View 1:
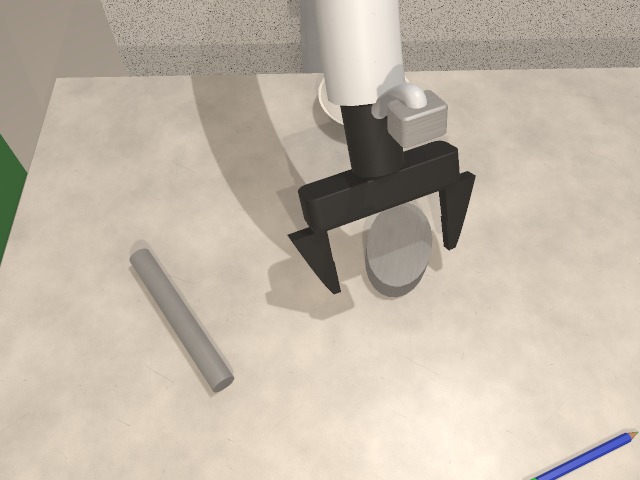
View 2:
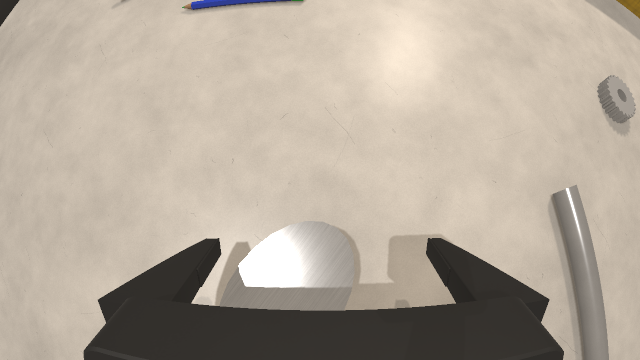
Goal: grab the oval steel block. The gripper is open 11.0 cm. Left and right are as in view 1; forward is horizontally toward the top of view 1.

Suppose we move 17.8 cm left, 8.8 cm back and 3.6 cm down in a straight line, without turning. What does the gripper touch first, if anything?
The oval steel block
